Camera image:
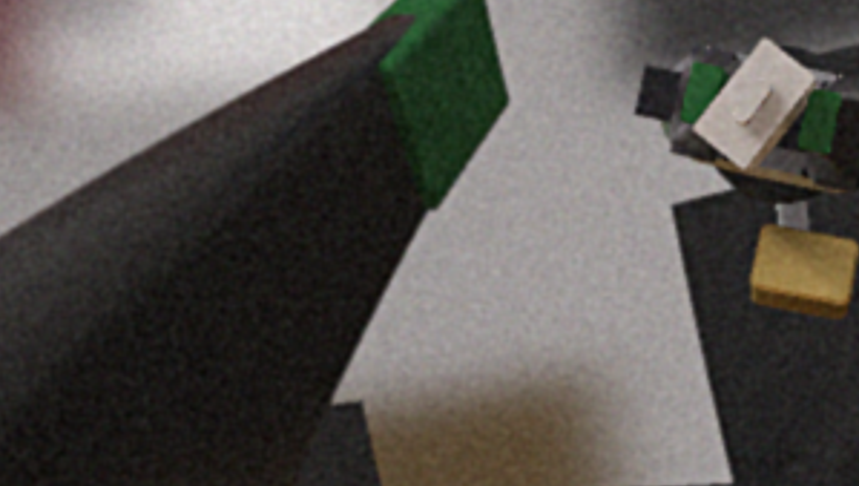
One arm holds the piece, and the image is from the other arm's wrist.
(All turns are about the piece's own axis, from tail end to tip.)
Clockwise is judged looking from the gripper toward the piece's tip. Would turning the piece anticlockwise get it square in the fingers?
no

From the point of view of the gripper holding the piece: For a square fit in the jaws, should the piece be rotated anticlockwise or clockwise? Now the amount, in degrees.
clockwise, 26°

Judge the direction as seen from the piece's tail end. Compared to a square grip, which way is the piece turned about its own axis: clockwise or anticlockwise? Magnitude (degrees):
anticlockwise, 26°
